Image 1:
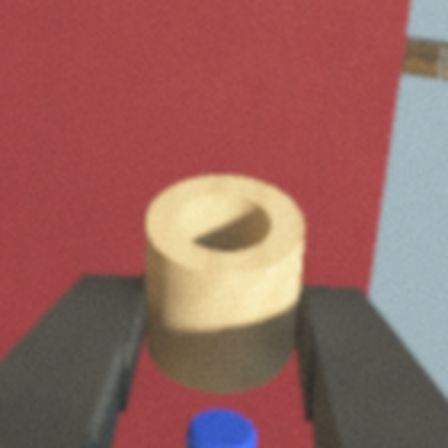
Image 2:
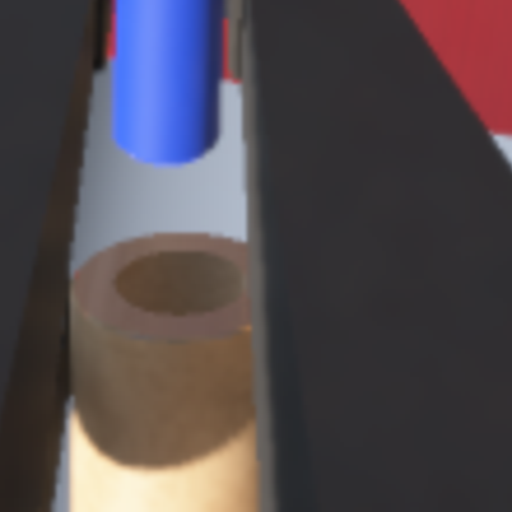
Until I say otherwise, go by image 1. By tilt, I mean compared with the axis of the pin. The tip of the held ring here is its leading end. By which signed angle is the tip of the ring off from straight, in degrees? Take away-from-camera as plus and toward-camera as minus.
+9°
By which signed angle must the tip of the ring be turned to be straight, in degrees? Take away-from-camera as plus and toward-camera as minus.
-9°
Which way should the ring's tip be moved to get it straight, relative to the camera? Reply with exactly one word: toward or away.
toward
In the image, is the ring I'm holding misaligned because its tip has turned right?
Yes
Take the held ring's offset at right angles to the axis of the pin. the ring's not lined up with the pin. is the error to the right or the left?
to the left
